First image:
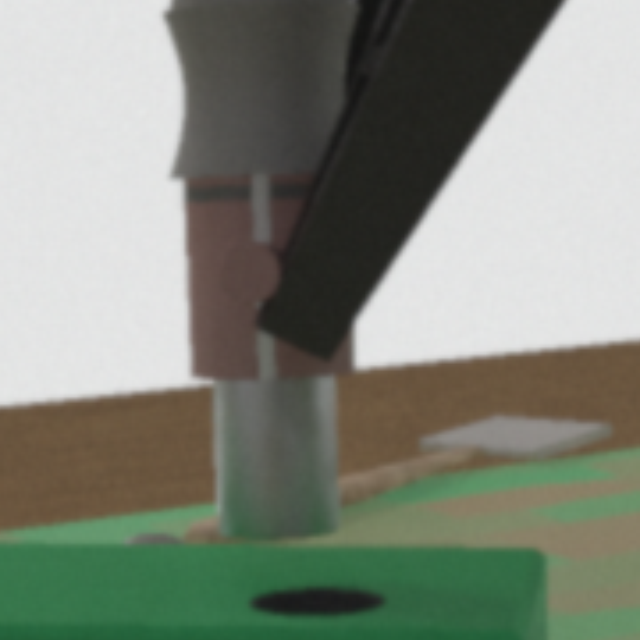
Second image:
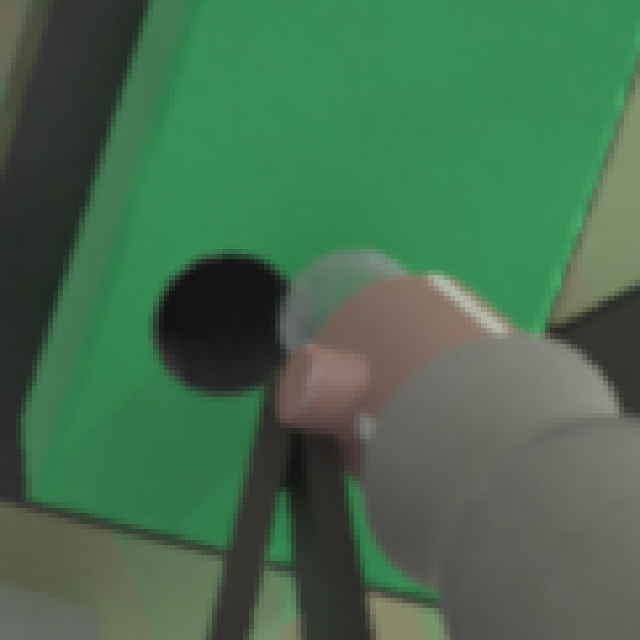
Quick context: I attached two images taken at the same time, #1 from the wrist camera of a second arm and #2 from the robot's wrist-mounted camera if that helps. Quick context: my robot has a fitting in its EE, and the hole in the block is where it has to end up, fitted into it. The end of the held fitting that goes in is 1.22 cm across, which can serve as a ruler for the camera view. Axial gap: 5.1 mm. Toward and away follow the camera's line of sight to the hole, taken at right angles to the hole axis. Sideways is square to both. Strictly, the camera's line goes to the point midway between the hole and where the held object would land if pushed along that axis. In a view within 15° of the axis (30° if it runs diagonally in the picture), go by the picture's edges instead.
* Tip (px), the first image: [279, 533]
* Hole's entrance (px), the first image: [317, 601]
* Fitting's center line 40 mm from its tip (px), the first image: [264, 129]
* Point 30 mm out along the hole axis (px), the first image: [311, 293]
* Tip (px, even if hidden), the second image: [348, 316]
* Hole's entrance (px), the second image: [227, 325]
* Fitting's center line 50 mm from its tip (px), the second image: [578, 555]
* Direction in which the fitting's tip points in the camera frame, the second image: [-0.10, -0.28, 0.95]
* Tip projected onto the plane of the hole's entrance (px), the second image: [336, 299]
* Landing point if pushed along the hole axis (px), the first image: [280, 582]

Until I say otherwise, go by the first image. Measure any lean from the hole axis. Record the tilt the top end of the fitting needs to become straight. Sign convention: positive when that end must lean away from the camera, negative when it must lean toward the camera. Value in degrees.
-5°

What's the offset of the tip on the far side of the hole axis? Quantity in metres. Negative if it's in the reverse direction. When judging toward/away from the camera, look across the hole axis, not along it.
0.0092

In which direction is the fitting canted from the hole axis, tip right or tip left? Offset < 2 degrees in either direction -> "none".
none
